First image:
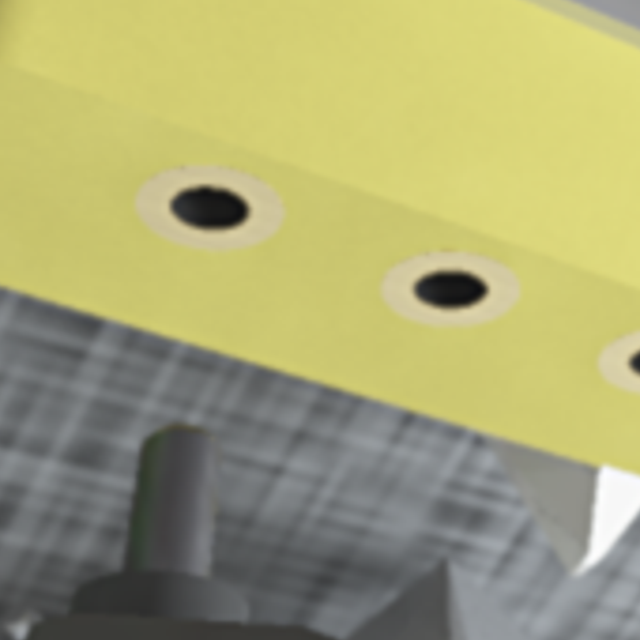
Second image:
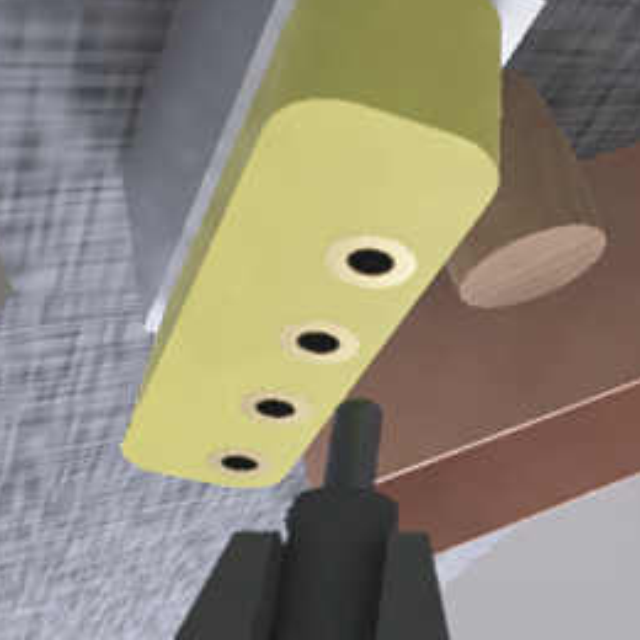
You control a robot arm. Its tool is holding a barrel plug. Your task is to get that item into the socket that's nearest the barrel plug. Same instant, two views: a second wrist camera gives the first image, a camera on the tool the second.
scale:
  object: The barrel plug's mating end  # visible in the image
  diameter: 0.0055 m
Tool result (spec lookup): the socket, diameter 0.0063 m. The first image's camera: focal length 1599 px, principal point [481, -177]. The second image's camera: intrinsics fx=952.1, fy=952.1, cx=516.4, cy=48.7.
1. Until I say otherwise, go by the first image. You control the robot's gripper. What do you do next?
Shift the barrel plug 0.9 mm away from the camera. Then slide it straight in.
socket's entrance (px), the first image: [210, 208]
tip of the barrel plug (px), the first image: [183, 437]
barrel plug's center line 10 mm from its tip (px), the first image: [162, 589]
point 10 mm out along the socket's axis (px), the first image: [192, 327]
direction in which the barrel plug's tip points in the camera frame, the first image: [-0.01, -0.68, 0.74]
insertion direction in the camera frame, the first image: [0.00, -0.68, 0.74]
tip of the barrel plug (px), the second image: [359, 405]
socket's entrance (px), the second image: [370, 262]
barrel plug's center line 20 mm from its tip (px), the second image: [333, 604]
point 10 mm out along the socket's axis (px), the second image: [360, 333]
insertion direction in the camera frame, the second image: [0.01, -0.68, 0.73]
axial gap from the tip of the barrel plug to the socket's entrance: 18.6 mm
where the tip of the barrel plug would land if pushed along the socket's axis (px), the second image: [378, 264]
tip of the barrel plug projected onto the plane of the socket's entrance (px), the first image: [217, 202]
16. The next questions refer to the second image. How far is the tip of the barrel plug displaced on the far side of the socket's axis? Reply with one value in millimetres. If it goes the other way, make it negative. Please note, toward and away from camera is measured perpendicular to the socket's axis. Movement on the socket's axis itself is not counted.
+0.4
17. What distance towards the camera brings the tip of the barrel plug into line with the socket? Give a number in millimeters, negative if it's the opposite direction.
+0.4
